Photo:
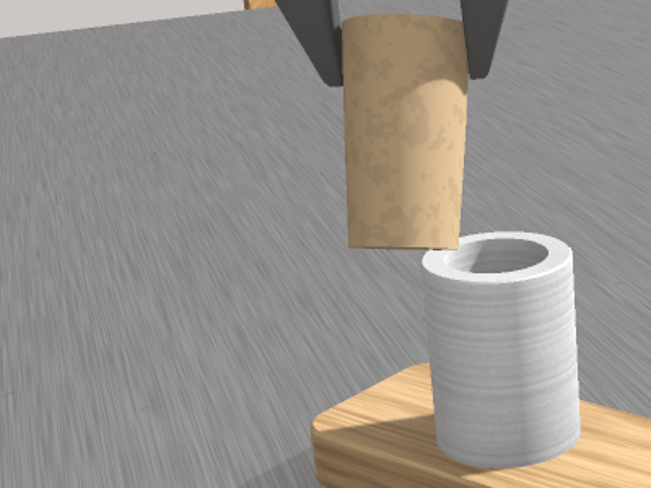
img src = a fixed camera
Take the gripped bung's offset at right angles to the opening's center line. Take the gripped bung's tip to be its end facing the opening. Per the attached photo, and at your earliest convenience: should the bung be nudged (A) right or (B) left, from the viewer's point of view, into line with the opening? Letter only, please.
A

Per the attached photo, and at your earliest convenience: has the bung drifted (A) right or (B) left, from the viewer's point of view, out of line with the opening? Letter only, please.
B

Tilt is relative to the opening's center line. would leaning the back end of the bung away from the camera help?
no

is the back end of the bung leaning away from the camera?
yes

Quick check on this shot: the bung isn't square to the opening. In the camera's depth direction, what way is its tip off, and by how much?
Toward the camera, 20°

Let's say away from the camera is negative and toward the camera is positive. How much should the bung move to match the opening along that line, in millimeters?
-37.5 mm

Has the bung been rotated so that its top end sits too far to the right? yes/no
yes

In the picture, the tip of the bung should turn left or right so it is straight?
right
